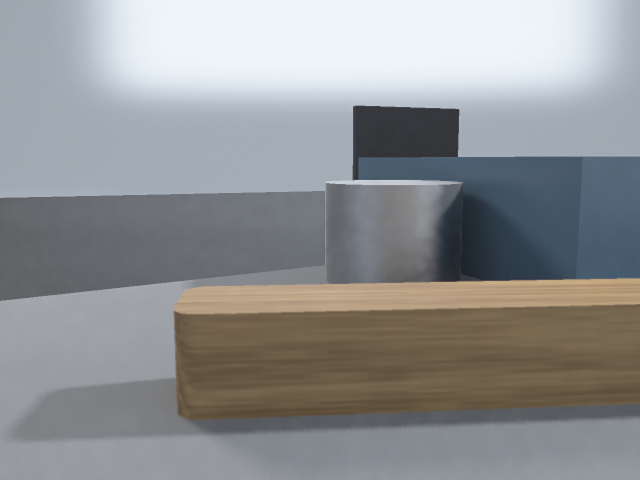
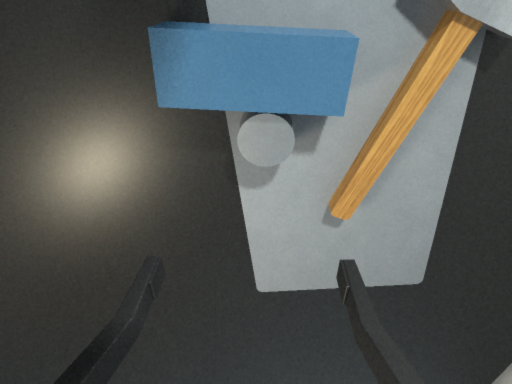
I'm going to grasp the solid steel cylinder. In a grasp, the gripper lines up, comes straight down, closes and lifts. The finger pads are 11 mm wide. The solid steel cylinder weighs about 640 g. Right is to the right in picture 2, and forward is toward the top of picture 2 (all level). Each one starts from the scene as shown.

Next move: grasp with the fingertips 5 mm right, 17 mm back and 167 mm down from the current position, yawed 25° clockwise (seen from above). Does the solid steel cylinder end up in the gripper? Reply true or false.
false

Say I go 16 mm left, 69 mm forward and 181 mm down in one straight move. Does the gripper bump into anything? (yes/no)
yes

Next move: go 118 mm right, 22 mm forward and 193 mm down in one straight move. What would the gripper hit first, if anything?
The plastic block
